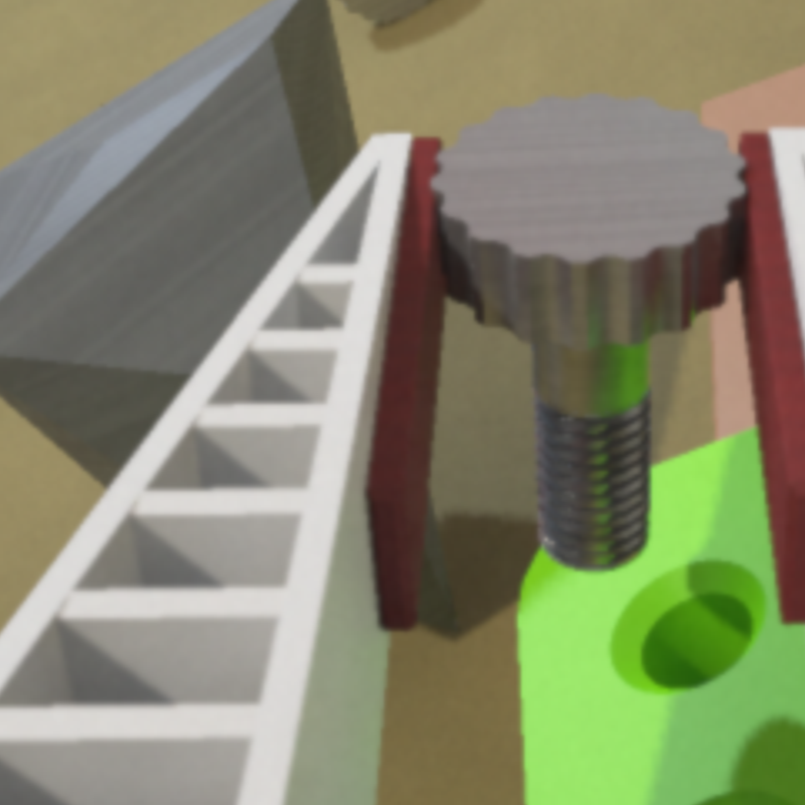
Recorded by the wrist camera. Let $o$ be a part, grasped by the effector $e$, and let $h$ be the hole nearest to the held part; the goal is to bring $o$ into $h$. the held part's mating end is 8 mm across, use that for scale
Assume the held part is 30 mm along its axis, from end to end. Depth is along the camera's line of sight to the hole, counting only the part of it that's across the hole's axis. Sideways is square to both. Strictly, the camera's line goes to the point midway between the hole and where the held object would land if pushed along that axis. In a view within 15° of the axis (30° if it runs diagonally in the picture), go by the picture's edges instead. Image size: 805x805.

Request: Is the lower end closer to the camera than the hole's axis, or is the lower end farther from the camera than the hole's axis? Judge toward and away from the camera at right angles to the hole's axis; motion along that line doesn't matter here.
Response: Closer

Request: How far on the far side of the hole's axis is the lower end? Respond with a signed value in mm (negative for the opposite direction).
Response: -1.7

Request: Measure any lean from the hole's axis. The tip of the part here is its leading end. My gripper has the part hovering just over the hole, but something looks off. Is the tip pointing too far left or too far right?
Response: Too far left.

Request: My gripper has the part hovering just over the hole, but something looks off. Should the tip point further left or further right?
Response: Further right.

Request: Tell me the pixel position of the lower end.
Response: [594, 536]

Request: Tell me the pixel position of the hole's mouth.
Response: [687, 625]

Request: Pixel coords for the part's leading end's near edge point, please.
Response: [613, 572]

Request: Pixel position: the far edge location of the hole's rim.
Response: [665, 590]

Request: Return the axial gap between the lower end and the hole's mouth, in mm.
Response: 13.1

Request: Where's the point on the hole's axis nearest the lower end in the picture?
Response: [615, 504]

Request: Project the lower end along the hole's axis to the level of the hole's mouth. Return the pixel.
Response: [668, 656]

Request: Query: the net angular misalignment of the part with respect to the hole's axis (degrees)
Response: 24
